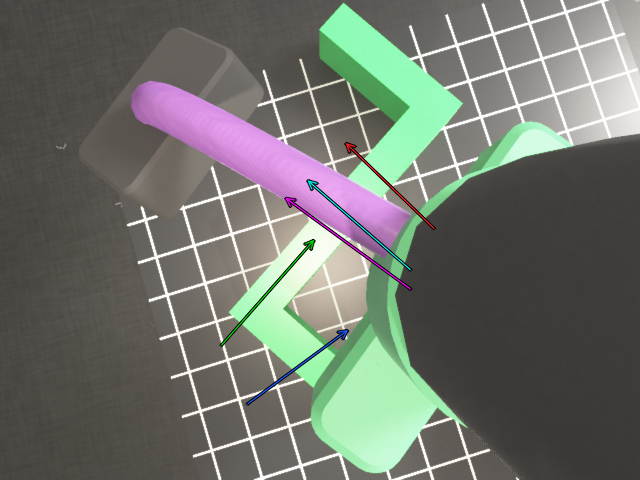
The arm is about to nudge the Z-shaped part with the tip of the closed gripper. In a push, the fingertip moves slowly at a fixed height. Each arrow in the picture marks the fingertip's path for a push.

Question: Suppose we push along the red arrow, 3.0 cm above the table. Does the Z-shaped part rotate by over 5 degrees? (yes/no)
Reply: yes
